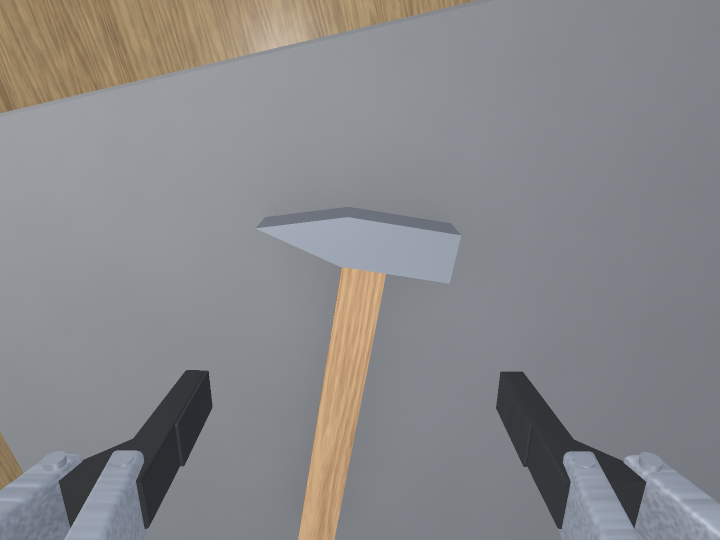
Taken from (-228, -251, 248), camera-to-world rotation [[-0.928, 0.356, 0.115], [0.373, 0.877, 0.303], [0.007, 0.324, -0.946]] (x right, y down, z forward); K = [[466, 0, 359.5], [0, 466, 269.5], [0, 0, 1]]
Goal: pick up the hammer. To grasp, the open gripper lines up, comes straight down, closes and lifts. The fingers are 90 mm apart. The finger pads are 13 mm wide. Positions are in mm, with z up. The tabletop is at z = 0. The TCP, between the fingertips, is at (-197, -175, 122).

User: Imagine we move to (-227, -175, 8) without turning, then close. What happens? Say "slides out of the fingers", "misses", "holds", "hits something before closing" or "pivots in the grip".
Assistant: hits something before closing

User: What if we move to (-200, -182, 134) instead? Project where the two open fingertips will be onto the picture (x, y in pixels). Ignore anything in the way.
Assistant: (197, 387) and (516, 388)

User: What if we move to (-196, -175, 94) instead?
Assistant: (231, 347) and (474, 348)
